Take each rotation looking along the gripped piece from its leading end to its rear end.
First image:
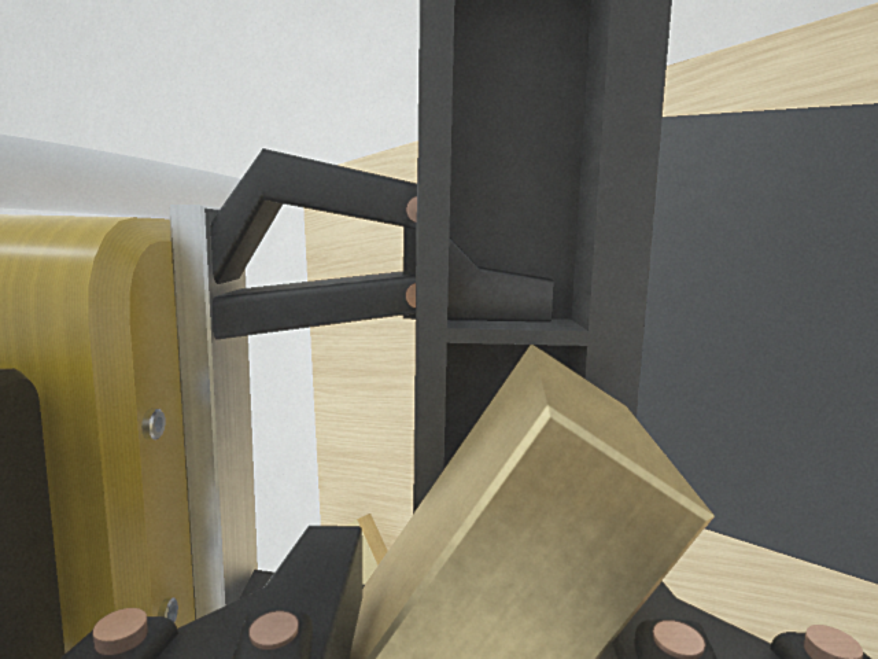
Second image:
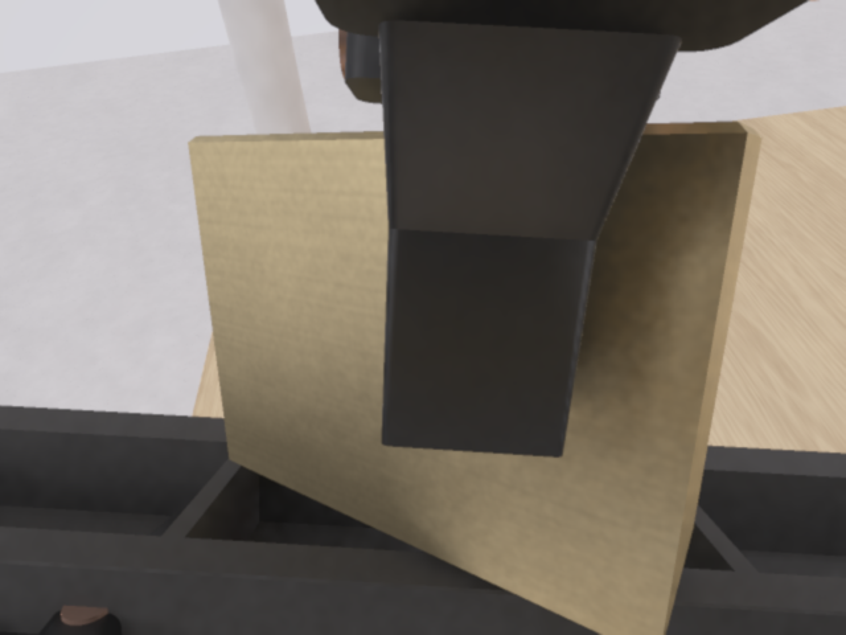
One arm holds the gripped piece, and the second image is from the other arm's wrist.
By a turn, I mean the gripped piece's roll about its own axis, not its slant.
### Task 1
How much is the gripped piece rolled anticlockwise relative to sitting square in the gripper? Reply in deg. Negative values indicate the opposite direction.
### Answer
+32
